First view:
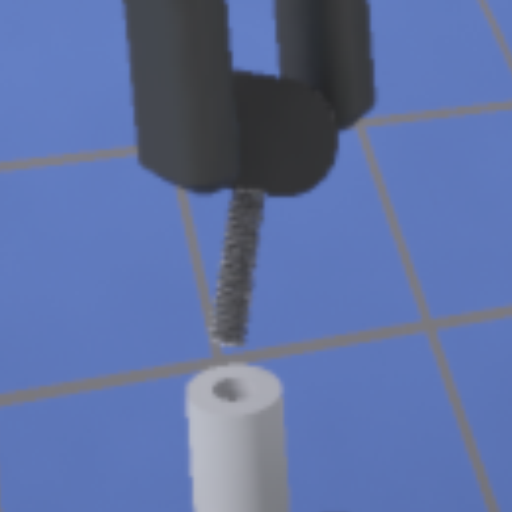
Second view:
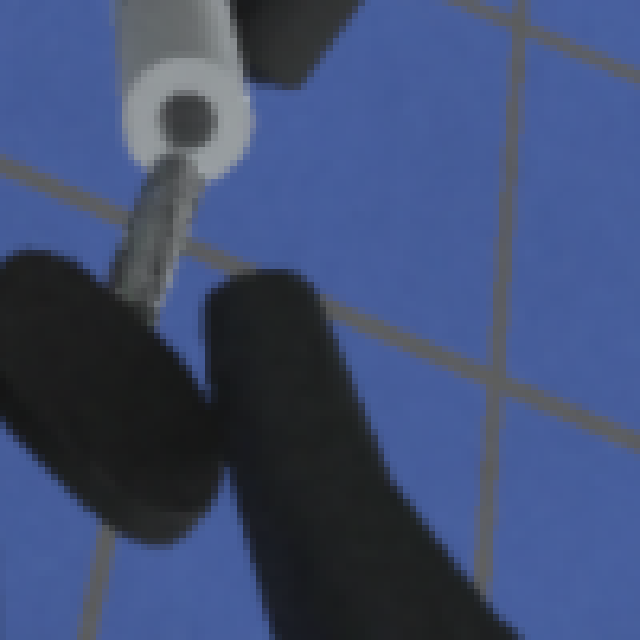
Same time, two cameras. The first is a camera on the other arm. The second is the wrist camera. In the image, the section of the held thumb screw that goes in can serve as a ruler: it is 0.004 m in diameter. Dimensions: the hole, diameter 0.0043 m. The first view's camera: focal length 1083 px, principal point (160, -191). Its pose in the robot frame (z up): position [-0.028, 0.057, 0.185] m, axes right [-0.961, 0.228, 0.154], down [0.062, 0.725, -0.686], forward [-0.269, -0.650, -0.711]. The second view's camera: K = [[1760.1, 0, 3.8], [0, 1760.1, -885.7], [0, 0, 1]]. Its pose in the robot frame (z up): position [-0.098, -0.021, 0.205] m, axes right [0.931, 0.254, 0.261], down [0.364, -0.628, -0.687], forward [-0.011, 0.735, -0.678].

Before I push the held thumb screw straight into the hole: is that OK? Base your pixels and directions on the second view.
No. Tilt the held thumb screw's rear end 19 deg right, pivoting on its tip. Move the held thumb screw 1.2 mm right and 1.7 mm to the near side. Then guide it straight in.
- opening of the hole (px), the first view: (233, 389)
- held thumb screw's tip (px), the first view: (226, 341)
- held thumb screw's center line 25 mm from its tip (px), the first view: (263, 88)
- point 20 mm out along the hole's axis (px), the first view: (220, 186)
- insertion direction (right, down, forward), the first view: [0.07, 1.00, -0.01]
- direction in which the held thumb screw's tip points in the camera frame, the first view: [-0.17, 0.96, -0.23]
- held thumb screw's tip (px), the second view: (177, 177)
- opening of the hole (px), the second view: (187, 121)
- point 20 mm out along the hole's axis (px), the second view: (216, 310)
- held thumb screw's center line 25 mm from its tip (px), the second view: (74, 444)
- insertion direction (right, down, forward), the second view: [0.01, -0.01, 1.00]
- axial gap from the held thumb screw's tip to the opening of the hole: 3.7 mm
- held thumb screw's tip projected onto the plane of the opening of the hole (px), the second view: (173, 146)
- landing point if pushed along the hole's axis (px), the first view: (229, 378)
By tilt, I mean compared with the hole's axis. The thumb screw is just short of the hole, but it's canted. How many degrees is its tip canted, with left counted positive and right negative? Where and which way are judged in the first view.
+13°
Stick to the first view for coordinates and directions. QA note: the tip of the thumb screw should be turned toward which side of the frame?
Right
